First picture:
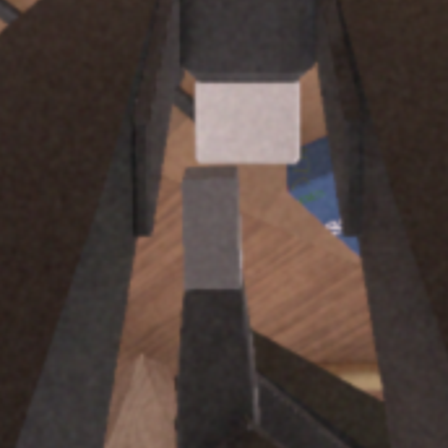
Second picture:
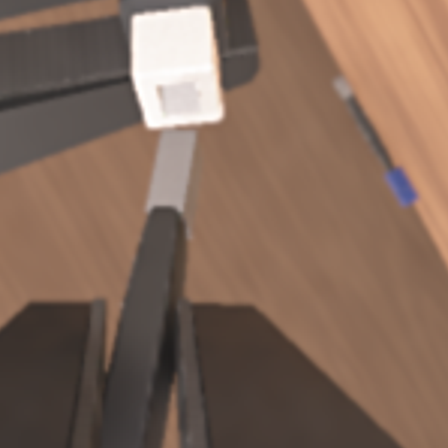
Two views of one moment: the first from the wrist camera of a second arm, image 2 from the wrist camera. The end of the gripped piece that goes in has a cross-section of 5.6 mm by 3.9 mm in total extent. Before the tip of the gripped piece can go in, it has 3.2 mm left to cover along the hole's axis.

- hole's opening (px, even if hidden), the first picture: (247, 141)
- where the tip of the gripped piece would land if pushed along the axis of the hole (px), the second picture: (182, 119)

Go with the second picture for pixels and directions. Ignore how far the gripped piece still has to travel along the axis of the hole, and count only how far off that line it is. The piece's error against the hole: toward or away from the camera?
Away

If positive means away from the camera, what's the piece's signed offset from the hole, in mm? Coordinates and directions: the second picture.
+3.8 mm
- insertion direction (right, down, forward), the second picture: [-0.03, -0.82, 0.57]
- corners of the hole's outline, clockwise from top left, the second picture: (156, 86), (195, 81), (202, 112), (164, 117)
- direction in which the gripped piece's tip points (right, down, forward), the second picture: [0.17, -0.81, 0.57]
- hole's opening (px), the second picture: (179, 99)
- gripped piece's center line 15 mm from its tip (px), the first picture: (215, 330)
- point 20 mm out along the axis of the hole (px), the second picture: (189, 268)
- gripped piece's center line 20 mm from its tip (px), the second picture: (153, 311)

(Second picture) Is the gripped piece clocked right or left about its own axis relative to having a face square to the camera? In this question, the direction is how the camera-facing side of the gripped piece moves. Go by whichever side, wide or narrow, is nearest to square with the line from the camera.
left
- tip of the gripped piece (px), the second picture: (183, 143)

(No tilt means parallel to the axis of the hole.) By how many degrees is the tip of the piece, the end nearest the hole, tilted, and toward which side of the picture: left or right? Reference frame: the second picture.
12° to the right

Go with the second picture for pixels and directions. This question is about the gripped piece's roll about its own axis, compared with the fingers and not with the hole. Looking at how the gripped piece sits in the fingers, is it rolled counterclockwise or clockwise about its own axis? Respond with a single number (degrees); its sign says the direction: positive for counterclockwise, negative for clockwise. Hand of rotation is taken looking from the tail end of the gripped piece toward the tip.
12
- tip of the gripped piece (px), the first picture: (210, 172)
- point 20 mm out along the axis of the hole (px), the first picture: (247, 326)

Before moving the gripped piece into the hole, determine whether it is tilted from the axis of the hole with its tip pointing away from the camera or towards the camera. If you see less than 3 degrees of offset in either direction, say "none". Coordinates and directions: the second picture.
none

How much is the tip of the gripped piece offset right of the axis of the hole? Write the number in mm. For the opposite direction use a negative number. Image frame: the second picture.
0.1
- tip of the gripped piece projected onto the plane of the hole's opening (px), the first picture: (210, 142)

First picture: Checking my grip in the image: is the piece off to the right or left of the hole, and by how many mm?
Left, 3.8 mm

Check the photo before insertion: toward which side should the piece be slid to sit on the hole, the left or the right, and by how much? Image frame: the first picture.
The right, 3.8 mm

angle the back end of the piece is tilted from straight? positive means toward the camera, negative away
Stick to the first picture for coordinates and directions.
+11°

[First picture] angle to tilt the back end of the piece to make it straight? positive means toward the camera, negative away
-11°
